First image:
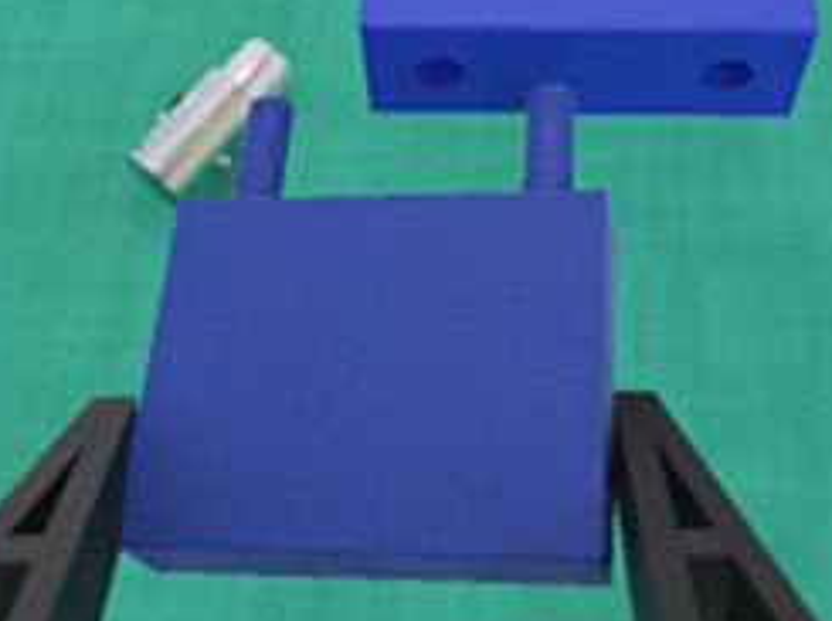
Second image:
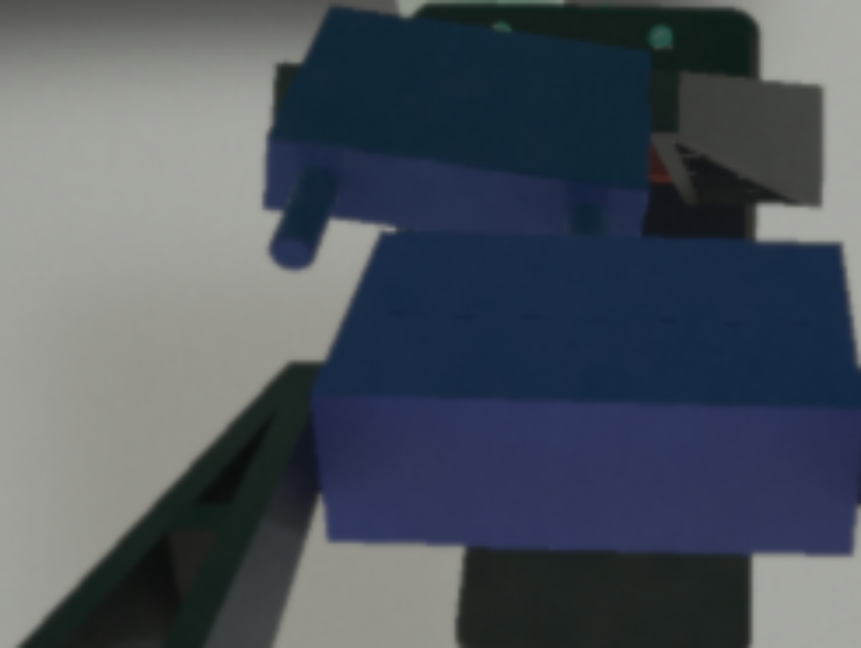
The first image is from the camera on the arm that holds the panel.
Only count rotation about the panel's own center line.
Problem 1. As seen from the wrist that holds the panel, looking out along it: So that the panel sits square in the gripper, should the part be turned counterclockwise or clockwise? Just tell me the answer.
clockwise
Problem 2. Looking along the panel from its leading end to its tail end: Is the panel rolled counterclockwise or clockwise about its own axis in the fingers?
clockwise
